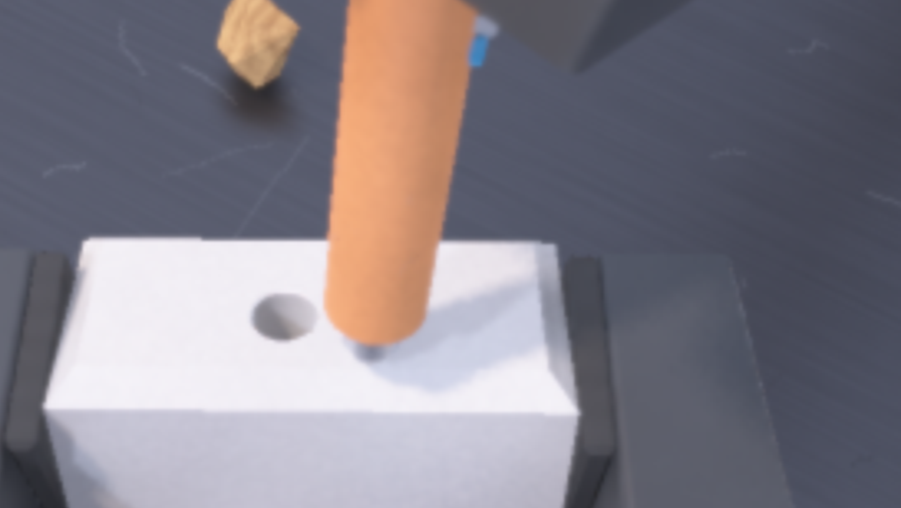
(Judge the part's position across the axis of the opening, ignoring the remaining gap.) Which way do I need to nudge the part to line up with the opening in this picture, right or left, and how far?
Left, 5.6 mm
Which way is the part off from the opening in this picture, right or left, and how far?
Right, 5.6 mm
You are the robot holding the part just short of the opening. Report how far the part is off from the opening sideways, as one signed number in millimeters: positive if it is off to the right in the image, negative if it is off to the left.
+5.6 mm
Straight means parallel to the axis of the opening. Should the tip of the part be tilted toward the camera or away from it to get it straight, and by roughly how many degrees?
Toward the camera, 4°
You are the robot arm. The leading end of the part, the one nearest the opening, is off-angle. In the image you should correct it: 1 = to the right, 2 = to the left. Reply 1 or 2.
1
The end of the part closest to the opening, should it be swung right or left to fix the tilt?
It should be swung right.
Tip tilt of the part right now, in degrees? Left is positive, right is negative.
+4°
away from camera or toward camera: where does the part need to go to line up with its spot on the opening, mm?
away from camera, 5.4 mm
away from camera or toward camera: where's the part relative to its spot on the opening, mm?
toward camera, 5.4 mm
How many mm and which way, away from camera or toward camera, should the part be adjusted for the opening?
5.4 mm away from the camera.
